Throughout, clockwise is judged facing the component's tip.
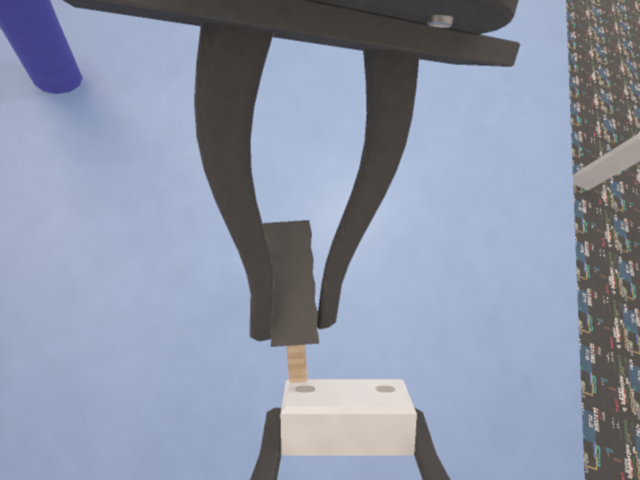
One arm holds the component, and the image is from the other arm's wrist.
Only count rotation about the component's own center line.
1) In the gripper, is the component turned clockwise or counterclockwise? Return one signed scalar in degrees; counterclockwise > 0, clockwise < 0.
23
